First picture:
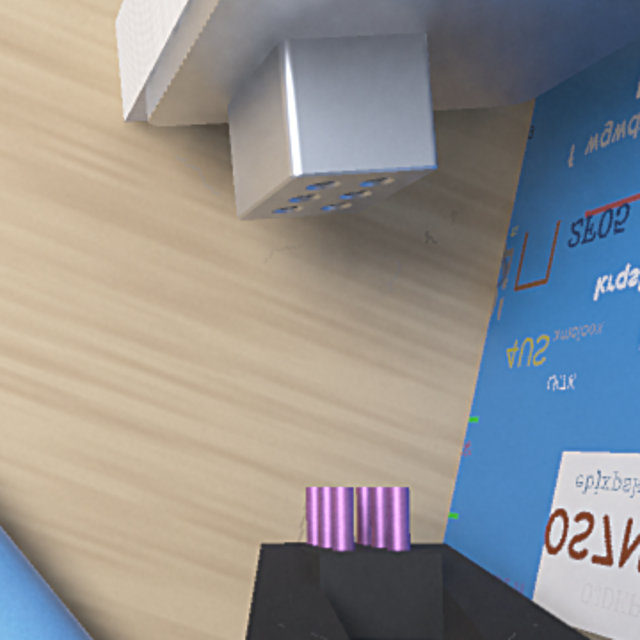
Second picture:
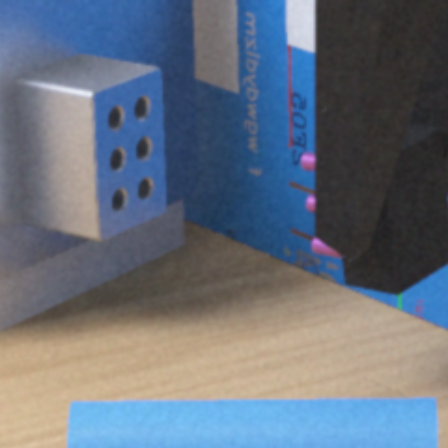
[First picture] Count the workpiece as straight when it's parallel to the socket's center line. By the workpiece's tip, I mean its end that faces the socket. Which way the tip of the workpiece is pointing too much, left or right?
It points too much to the right.
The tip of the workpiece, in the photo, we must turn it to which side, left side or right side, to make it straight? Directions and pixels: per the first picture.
left
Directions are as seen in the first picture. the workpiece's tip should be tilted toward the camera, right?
yes
